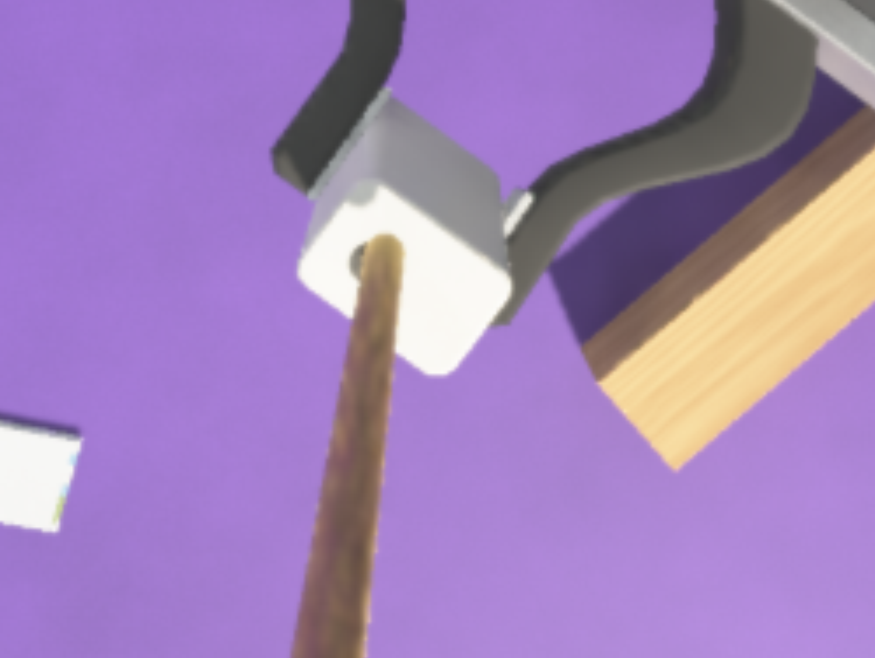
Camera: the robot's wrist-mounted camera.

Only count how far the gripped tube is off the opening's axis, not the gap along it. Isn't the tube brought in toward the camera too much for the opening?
Yes
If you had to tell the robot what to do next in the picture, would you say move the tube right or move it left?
I'd say move it left.
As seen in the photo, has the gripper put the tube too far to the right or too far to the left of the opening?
It has put it too far to the right.
